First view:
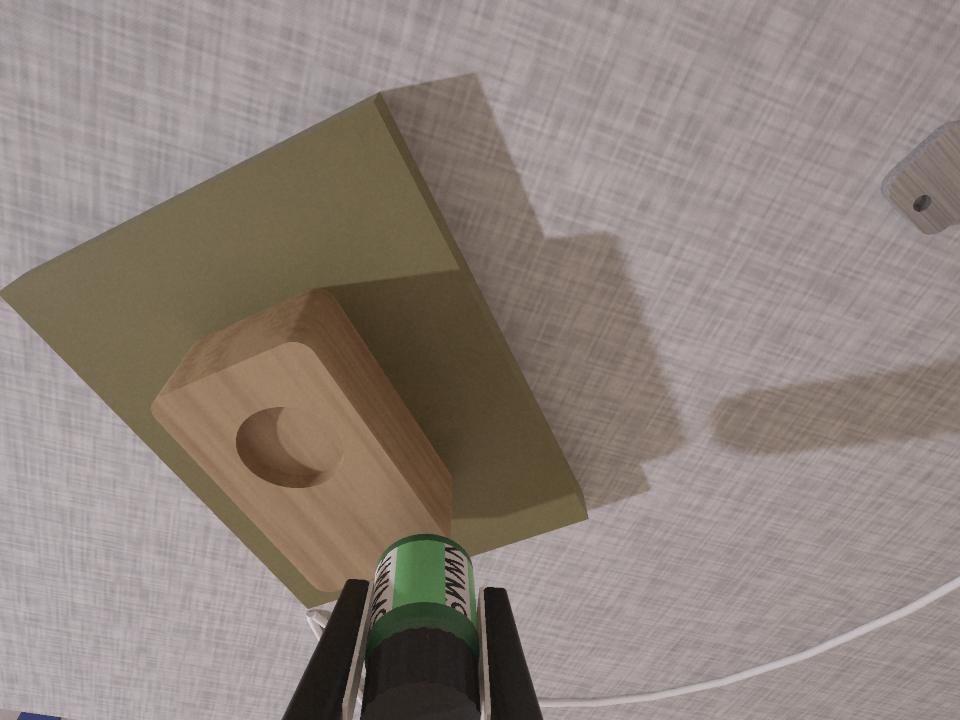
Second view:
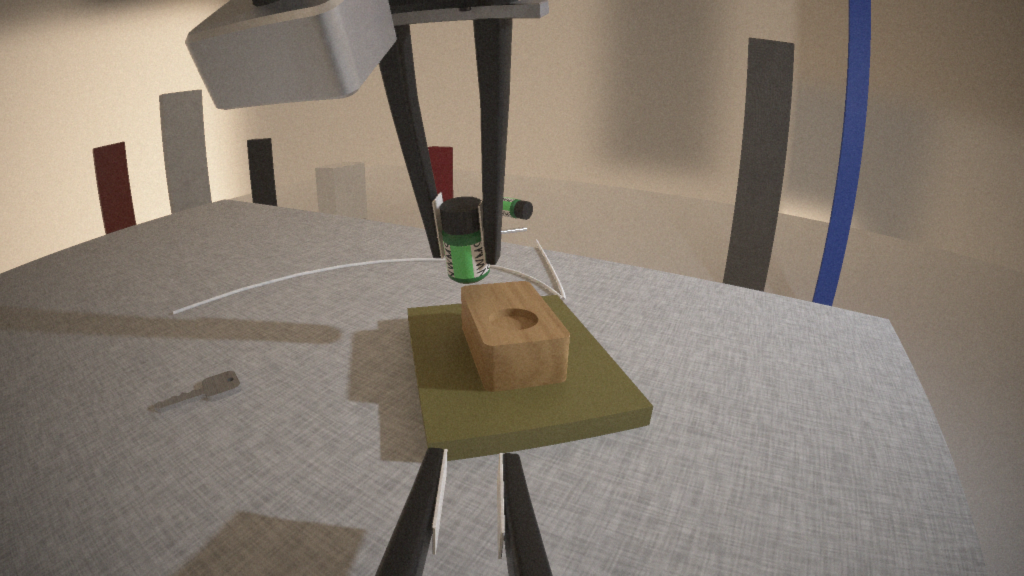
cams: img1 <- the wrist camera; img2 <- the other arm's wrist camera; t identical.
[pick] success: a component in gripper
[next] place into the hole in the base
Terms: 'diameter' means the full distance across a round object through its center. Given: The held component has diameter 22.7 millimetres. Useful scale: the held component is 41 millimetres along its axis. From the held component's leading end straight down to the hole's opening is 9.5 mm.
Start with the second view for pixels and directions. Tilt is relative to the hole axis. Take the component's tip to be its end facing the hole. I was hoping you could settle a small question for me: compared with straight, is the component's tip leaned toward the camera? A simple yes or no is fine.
No

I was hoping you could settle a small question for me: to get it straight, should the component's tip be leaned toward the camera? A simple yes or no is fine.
Yes

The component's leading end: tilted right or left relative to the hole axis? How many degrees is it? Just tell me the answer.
Right, 5°

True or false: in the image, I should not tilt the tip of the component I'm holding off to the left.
False

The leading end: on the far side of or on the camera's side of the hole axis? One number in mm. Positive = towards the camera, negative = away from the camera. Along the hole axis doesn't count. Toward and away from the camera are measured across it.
-34.4

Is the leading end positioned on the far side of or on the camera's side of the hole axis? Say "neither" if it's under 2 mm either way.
Far side
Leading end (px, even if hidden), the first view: [424, 567]
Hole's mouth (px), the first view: [290, 449]
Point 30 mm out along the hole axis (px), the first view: [251, 557]
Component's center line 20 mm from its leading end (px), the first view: [423, 633]
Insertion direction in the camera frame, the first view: [-0.02, -0.54, 0.84]
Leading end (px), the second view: [469, 274]
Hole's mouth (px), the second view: [513, 318]
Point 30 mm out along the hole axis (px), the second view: [514, 259]
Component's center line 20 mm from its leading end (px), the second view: [465, 241]
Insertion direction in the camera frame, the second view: [-0.02, 0.93, 0.38]
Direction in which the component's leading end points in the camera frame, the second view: [0.06, 0.84, 0.53]
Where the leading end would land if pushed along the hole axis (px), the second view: [469, 291]
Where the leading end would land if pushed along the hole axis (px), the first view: [427, 536]

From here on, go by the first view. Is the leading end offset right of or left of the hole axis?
Right

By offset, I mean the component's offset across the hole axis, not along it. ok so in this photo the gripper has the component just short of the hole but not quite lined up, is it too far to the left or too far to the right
too far to the right

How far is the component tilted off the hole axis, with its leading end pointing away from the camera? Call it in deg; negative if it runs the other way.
11

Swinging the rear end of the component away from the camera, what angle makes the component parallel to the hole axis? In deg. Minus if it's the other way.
11
